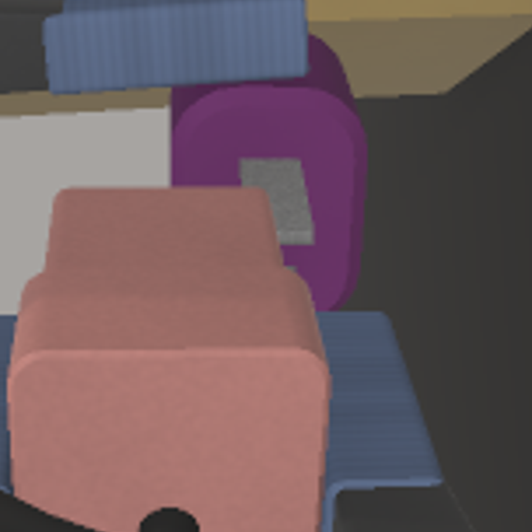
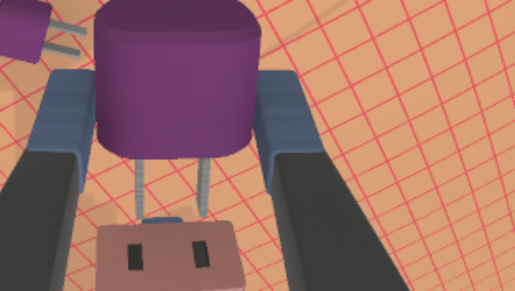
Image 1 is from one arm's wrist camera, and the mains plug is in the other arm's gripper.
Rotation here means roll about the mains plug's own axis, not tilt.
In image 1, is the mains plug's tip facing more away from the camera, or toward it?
Toward

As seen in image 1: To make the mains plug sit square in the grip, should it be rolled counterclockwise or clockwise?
Counterclockwise

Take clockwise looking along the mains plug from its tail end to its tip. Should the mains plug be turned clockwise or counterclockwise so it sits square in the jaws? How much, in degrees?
4° clockwise
